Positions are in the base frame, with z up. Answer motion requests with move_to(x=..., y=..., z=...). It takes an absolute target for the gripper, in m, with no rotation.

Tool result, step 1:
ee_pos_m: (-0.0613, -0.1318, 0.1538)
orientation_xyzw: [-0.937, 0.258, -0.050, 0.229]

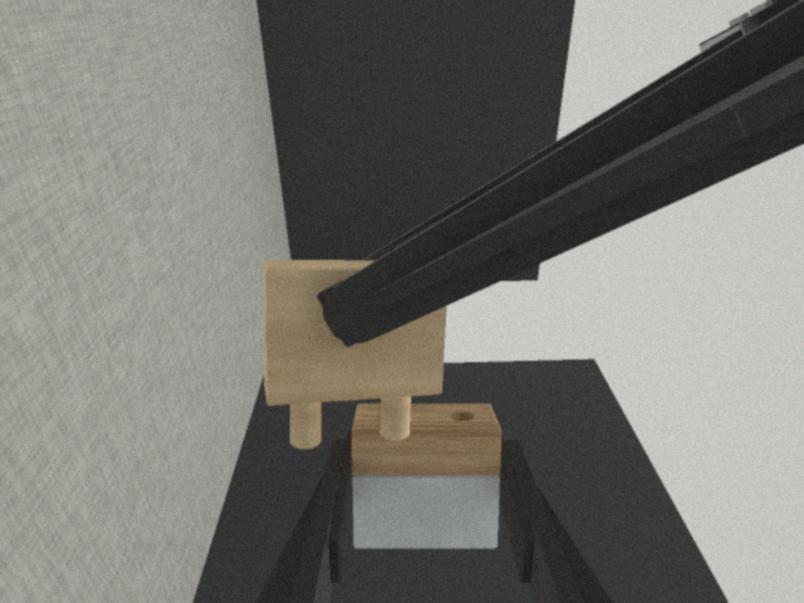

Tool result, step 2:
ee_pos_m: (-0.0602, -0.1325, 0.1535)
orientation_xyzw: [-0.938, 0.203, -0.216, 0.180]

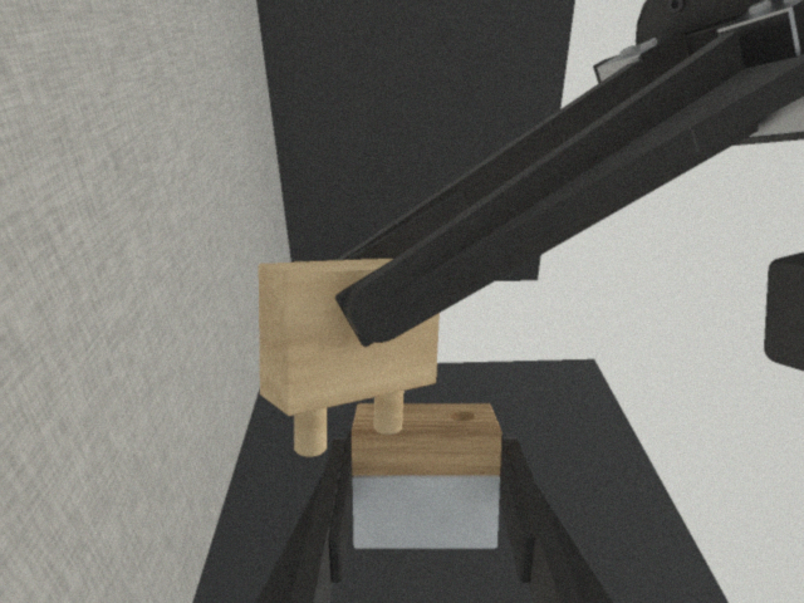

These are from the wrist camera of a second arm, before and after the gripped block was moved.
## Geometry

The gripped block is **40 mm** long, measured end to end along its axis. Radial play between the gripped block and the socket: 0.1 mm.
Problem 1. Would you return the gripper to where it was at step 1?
move_to(x=-0.0613, y=-0.1318, z=0.1538)
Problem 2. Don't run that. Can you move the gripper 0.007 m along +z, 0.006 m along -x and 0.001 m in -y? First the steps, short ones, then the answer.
Now at (-0.0602, -0.1325, 0.1535)
Move by (-0.0060, -0.0010, 0.0070)
x: -0.0602 - 0.0060 = -0.0662
y: -0.1325 - 0.0010 = -0.1335
z: 0.1535 + 0.0070 = 0.1605
Answer: move_to(x=-0.0662, y=-0.1335, z=0.1605)
